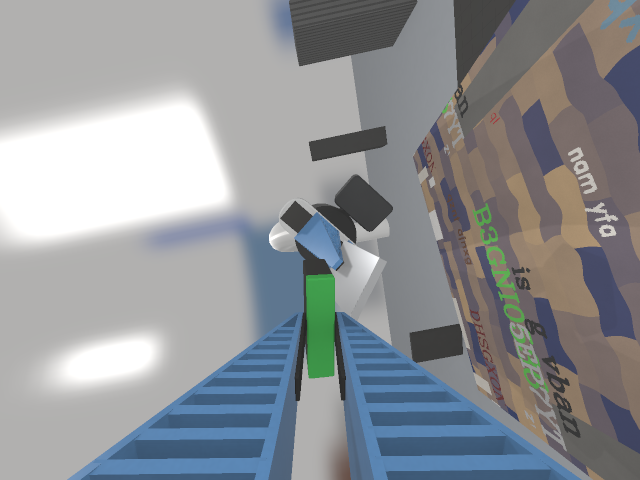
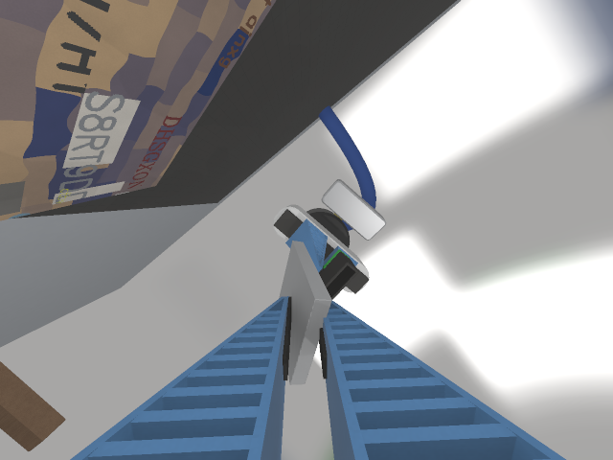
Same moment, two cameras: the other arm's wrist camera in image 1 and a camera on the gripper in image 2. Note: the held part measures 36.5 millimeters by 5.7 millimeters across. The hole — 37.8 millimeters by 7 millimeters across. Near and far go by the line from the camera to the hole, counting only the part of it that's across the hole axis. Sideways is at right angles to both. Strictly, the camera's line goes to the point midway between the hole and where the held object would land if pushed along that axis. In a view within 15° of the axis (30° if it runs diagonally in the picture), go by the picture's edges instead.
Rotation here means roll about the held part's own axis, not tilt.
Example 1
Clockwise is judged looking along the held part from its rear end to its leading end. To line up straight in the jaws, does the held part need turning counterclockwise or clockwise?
Counterclockwise
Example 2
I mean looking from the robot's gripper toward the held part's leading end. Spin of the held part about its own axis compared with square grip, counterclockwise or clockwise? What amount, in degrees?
15° clockwise
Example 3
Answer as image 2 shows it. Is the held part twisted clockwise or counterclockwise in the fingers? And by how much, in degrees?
15° clockwise
